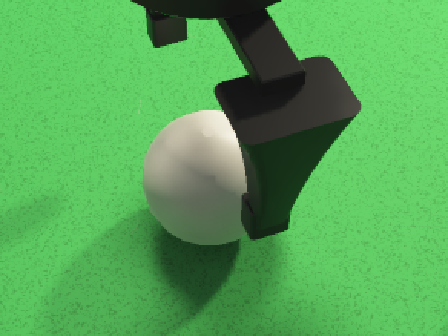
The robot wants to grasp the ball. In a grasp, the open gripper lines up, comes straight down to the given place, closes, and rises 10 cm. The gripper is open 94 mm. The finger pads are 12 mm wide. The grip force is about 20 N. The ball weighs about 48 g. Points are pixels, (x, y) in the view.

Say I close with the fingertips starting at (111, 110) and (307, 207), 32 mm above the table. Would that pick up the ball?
Yes.
